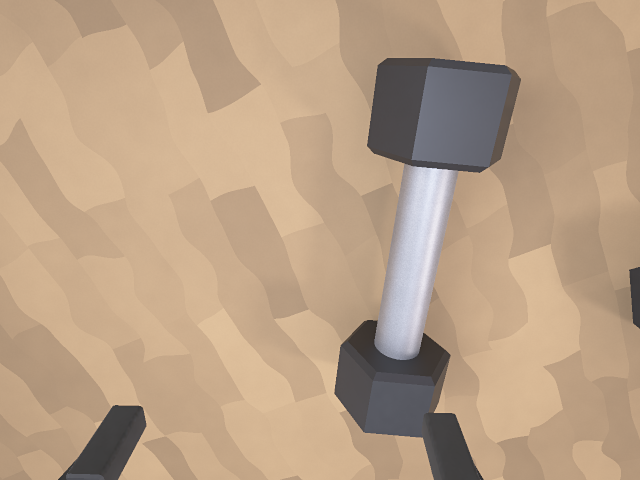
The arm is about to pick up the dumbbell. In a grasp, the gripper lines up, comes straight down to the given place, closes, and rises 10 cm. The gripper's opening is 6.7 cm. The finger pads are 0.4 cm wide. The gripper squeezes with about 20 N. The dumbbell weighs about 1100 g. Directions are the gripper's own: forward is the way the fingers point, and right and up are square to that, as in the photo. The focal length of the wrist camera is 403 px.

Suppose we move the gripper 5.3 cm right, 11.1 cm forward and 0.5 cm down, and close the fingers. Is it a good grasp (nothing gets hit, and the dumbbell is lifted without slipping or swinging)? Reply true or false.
true

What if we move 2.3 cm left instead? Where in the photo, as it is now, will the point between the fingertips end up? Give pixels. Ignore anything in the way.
(189, 416)

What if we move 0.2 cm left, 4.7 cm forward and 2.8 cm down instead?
(294, 379)

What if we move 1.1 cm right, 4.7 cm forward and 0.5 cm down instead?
(327, 326)
